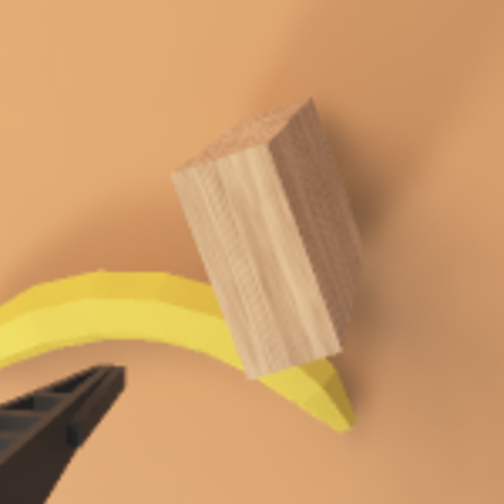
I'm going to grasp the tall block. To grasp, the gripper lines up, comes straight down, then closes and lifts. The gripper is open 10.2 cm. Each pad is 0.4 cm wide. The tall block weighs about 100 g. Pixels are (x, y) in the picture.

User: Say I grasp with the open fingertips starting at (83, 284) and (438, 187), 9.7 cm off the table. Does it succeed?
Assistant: Yes.
